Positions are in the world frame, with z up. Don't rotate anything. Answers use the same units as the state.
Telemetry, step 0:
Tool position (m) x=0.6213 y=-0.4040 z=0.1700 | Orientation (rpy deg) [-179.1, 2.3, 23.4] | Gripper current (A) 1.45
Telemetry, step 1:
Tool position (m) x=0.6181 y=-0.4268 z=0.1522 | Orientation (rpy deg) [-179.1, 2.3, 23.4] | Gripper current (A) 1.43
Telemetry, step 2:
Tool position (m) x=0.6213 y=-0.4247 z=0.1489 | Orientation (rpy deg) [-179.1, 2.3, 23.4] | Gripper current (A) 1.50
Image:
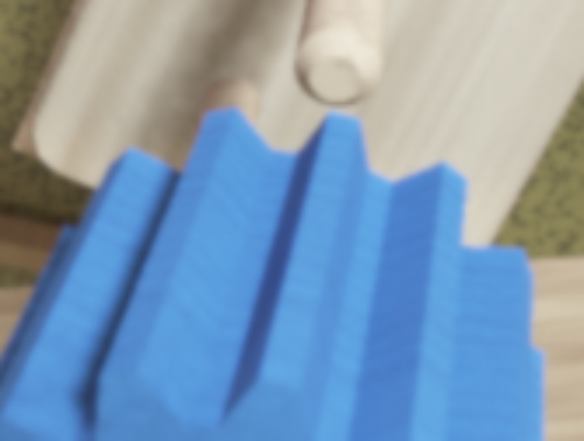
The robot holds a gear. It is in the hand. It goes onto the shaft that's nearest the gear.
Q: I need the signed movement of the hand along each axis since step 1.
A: x=0.0032 y=0.0021 z=-0.0033
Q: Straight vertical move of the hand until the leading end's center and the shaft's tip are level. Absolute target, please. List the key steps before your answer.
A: Now at x=0.6213 y=-0.4247 z=0.1489
Move by x=0.0000 y=0.0000 z=-0.0301
x: 0.6213 + 0.0000 = 0.6213
y: -0.4247 + 0.0000 = -0.4247
z: 0.1489 - 0.0301 = 0.1188
So: x=0.6213 y=-0.4247 z=0.1188
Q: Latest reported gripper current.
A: 1.50 A
